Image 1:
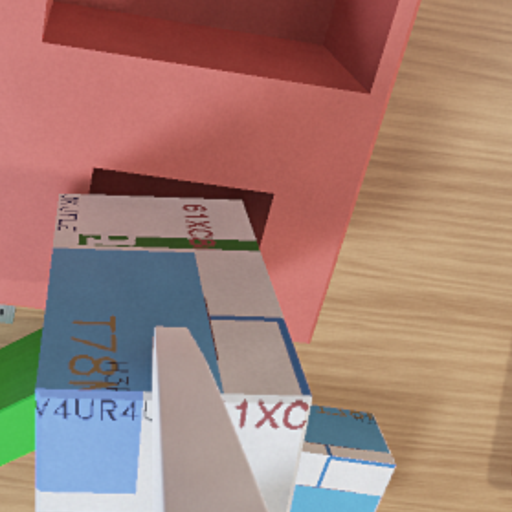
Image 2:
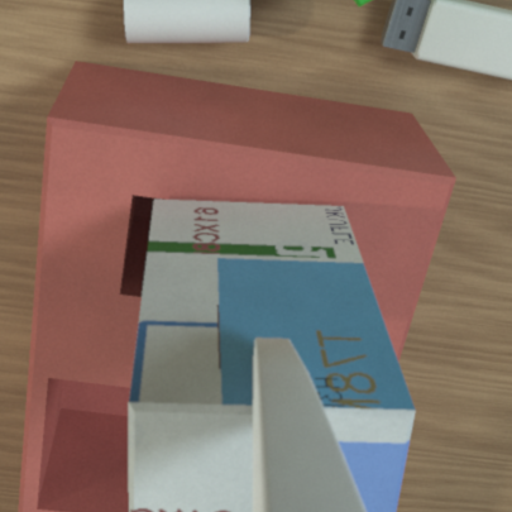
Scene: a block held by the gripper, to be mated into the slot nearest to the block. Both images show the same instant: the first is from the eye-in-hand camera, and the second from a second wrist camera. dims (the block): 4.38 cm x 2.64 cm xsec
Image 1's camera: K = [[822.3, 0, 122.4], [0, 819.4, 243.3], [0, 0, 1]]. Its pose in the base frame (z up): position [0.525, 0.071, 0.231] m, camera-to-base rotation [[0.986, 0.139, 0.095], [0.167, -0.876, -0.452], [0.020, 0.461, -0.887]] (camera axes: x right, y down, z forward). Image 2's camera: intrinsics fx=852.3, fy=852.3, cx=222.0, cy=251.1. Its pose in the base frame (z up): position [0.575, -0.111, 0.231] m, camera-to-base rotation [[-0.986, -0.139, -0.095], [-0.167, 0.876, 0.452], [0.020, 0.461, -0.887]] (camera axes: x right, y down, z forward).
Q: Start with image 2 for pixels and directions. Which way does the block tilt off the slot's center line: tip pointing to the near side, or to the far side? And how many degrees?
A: 0°

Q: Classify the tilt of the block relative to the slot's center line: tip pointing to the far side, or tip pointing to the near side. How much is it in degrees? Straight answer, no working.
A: 0°

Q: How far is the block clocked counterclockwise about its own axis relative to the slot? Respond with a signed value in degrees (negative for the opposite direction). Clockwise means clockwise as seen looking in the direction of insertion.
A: 7

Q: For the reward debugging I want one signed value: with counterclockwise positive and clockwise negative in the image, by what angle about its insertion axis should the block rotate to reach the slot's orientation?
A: -7°

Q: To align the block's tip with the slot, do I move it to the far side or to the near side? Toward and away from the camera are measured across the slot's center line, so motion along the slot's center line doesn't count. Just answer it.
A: far side

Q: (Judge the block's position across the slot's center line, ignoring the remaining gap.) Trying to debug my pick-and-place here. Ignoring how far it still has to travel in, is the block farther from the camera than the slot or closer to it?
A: Closer

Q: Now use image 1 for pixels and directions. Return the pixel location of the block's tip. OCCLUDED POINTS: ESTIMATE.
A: [147, 243]

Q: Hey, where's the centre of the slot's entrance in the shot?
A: [173, 230]

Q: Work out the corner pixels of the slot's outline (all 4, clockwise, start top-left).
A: [93, 167], [274, 193], [248, 288], [77, 265]

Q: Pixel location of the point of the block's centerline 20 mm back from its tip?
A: [151, 284]

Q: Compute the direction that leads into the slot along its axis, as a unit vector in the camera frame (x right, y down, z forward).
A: [-0.02, -0.46, 0.89]

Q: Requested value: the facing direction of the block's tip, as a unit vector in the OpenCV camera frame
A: [-0.02, -0.46, 0.89]

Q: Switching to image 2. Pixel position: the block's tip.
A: [245, 251]

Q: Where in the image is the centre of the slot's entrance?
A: [217, 258]

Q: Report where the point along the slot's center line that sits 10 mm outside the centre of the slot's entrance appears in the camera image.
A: [218, 278]

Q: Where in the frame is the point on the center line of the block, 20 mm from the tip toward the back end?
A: [249, 293]

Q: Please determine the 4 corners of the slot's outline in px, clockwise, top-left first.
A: [132, 194], [319, 221], [296, 317], [119, 294]

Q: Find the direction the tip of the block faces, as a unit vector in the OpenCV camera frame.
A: [-0.02, -0.46, 0.89]

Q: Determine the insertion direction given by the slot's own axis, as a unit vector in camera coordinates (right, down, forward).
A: [-0.02, -0.46, 0.89]

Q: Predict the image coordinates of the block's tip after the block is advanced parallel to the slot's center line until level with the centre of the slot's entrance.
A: [245, 248]

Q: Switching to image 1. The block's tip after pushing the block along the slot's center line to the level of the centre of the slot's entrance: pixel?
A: [146, 240]

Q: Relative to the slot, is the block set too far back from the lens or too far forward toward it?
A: Too far back from the lens, 1.8 mm.

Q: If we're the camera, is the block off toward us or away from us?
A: away from us
